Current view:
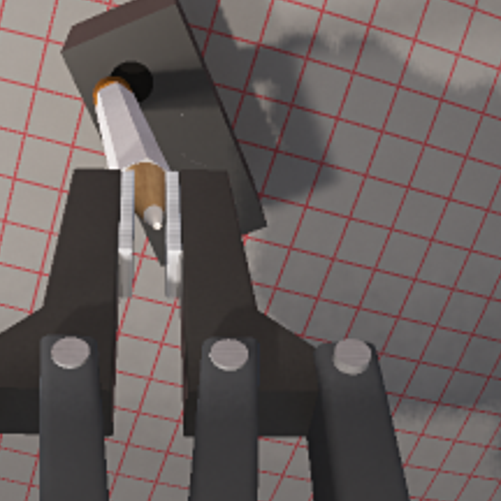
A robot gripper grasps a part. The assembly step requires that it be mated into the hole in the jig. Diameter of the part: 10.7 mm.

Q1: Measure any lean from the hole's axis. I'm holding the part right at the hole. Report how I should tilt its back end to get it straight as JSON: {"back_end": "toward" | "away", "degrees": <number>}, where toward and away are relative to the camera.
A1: {"back_end": "away", "degrees": 6.5}
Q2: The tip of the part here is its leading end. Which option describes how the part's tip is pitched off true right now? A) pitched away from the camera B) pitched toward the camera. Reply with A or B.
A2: A
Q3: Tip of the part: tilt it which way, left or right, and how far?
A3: 4.9° to the right
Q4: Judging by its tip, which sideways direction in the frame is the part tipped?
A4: Left
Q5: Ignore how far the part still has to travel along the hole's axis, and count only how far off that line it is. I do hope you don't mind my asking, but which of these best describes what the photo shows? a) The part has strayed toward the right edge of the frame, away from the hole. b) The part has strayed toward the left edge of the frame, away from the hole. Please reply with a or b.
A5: b
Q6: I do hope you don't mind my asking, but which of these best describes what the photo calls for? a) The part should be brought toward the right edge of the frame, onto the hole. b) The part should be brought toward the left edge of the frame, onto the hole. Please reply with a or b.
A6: a
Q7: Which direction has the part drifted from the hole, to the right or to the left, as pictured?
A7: It has drifted to the left.
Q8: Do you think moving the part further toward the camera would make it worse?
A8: No
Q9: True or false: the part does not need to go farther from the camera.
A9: True
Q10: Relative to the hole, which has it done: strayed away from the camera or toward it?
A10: away
